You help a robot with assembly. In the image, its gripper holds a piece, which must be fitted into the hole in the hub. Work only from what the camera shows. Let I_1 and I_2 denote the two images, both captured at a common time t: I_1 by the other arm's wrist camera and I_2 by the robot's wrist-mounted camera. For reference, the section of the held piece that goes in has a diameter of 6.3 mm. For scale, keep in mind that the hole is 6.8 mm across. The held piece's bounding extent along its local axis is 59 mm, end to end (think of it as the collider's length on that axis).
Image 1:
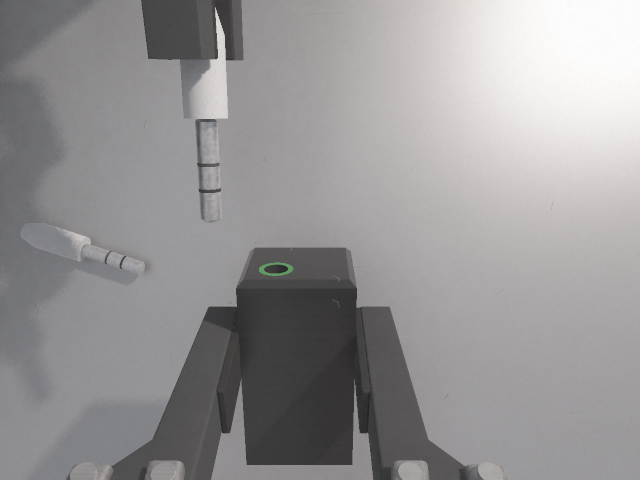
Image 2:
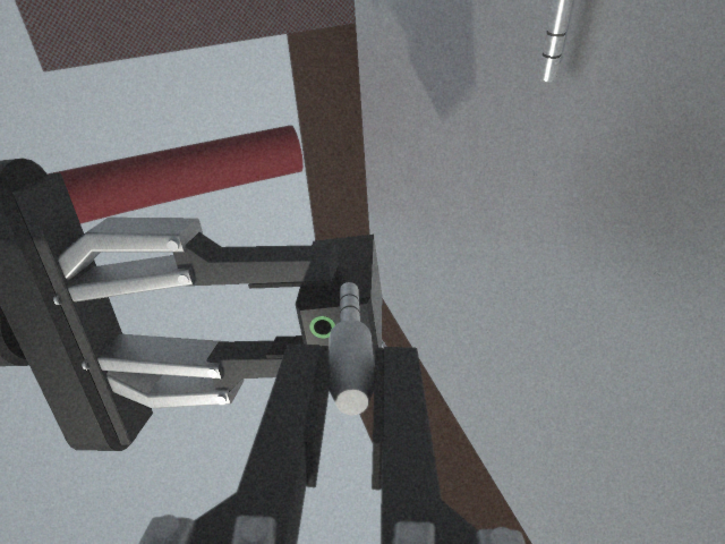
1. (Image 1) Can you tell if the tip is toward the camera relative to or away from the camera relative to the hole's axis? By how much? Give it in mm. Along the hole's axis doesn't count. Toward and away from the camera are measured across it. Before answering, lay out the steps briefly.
Image 1: tip at [211, 221], hole at [276, 269]
Image 2: tip at [349, 289], hole at [322, 327]
Let g be the gap along the axis, d the offset away from image 1's camera, and s the offset to the right in image 1
s ≈ -17.8 mm
In image 1 it looks 15.1 mm out along the axis: 0.93 g + 0.38 d + 0.03 s = 15.1
In image 2 it looks 6.5 mm across the axis (right is positive): 0.89 d + 0.46 s = 6.5
Solving: g = 10.1 mm, d = 16.5 mm
So: Away, 16.5 mm
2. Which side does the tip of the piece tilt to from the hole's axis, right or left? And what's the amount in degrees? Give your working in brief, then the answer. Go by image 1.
Tip at [211, 221]
30 mm back along its center line: [206, 118]
If it were straight, that would be at [203, 118]
The difference has a component of 1.8 px right
At about 3.62 px/mm, that's 1.8 / 3.62 = 0.5 mm
Its back end leans asin(0.5 / 30) = 1° that way, so its tip points left
So: Left, 1°
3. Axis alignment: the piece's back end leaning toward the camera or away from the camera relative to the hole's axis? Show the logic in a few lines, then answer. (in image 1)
If it were straight, the piece would be seen about 74° from end-on
It's seen about 77° from end-on
Its back end leans 77 - 74 = 3° away from the camera, so its tip points toward the camera
So: Away
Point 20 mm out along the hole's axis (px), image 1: [273, 200]
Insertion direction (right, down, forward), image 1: [0.00, 0.95, 0.33]
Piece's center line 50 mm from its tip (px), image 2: [351, 379]
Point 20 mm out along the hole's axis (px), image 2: [316, 358]
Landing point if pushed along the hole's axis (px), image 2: [350, 275]
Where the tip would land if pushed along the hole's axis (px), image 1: [213, 252]
